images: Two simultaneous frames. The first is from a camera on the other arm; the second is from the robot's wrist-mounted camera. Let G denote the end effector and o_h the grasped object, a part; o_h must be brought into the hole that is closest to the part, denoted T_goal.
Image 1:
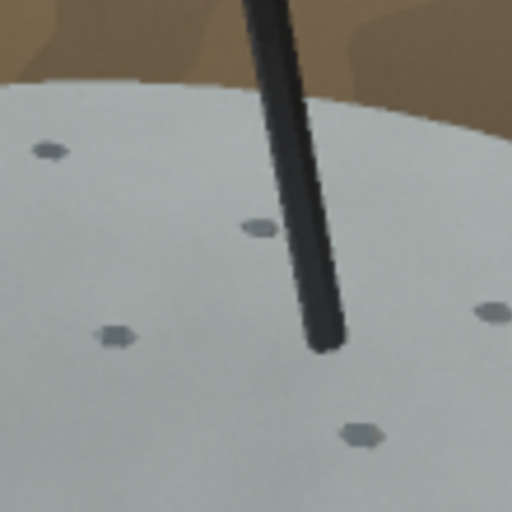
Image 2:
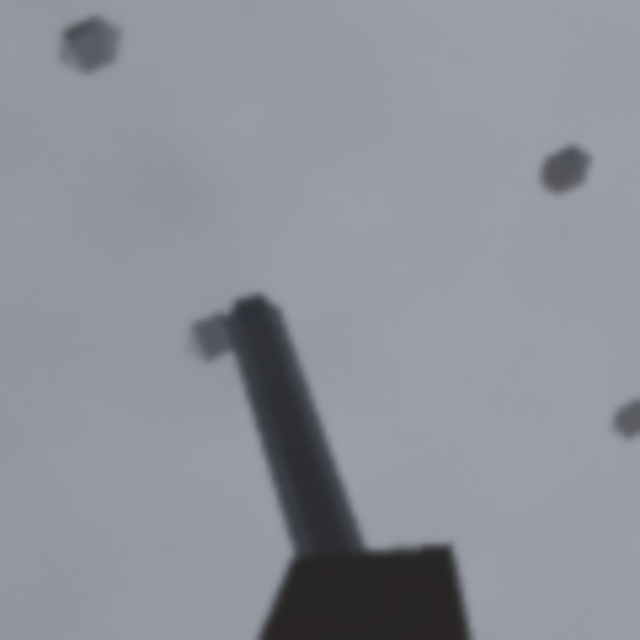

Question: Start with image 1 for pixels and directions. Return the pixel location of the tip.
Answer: (327, 344)
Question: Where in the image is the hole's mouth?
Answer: (361, 435)
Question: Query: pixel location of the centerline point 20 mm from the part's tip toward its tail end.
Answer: (291, 148)
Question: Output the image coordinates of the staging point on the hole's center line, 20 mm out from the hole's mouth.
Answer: (389, 247)
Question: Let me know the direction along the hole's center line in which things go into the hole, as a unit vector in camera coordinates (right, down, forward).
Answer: [-0.05, 0.81, 0.59]
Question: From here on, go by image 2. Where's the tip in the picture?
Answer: (252, 316)
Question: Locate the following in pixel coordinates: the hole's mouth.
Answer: (213, 337)
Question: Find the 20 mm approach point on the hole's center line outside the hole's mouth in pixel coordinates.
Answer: (304, 534)
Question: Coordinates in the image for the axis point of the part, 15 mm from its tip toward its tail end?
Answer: (288, 425)
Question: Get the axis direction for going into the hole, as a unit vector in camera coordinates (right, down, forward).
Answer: [-0.35, -0.44, 0.83]
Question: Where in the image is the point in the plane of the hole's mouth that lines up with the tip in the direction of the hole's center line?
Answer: (226, 261)
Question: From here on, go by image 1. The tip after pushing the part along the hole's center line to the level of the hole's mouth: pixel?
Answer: (320, 400)
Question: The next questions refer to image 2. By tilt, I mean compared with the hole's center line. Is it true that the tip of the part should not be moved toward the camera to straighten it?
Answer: No
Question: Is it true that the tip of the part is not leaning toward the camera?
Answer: Yes
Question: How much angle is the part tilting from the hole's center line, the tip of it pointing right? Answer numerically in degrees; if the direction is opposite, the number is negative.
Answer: 3.9
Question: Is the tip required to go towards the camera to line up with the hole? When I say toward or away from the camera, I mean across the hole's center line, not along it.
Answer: no
